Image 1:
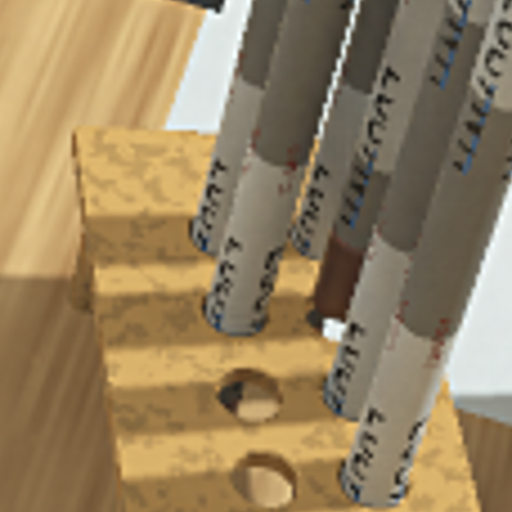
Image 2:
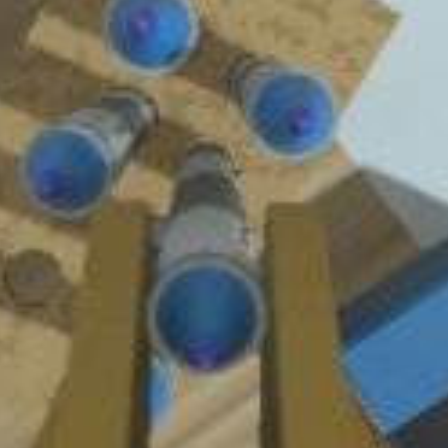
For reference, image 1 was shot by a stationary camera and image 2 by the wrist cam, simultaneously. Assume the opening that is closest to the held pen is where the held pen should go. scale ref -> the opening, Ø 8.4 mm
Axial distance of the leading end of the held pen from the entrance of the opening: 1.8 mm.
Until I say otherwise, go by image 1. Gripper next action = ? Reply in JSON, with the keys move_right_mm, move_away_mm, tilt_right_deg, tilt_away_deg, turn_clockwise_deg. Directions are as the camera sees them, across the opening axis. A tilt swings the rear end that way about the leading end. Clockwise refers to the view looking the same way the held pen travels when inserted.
{"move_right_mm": 0.1, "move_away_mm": 0.2, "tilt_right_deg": 0, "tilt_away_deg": 0, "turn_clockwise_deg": 0}
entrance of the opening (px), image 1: x=337, y=314
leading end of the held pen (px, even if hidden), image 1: x=339, y=305
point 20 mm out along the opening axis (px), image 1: x=371, y=204
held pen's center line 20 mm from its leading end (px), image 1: x=373, y=195
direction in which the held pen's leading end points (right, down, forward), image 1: [-0.17, 0.77, 0.62]
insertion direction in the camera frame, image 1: [-0.17, 0.77, 0.62]
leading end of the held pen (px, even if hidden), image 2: x=207, y=167
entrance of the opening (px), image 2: x=209, y=166
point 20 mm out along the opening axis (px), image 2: x=209, y=177
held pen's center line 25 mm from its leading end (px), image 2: x=207, y=182
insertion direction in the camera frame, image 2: [-0.06, -0.17, 0.98]
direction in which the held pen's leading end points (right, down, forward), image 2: [-0.06, -0.17, 0.98]
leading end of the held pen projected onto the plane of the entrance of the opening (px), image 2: x=207, y=166
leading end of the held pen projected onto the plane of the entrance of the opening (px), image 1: x=336, y=315
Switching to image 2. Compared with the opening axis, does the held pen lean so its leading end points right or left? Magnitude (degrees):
0°
